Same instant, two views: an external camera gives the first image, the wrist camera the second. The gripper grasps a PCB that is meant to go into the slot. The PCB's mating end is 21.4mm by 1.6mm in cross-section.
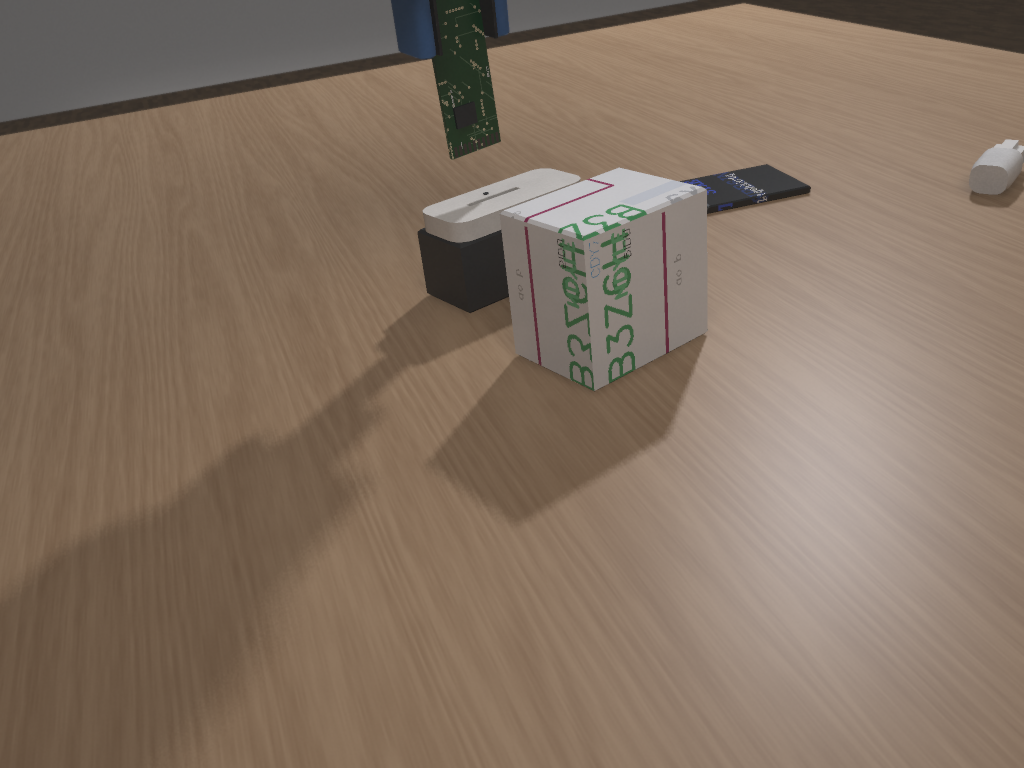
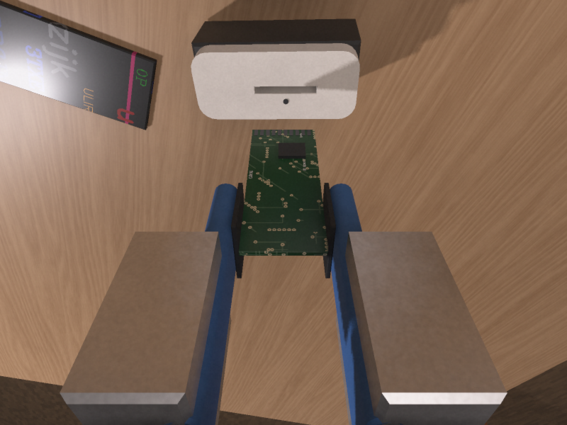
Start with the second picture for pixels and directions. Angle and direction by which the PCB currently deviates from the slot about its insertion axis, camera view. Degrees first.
2° clockwise
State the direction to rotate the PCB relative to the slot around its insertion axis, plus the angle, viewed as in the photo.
counterclockwise, 2°
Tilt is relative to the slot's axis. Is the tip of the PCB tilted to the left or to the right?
The tip is tilted to the left.
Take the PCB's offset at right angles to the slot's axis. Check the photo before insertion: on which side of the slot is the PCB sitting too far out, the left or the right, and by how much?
The right, 0.7 mm
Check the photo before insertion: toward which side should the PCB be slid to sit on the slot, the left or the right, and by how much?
The left, 0.7 mm
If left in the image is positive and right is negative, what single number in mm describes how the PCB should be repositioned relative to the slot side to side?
+0.7 mm
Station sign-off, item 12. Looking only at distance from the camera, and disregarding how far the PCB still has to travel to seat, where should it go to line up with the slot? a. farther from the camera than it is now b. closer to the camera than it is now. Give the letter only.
b
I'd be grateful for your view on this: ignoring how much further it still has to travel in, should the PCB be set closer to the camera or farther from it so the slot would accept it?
closer
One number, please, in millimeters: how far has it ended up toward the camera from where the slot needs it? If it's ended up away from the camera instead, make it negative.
-7.5 mm
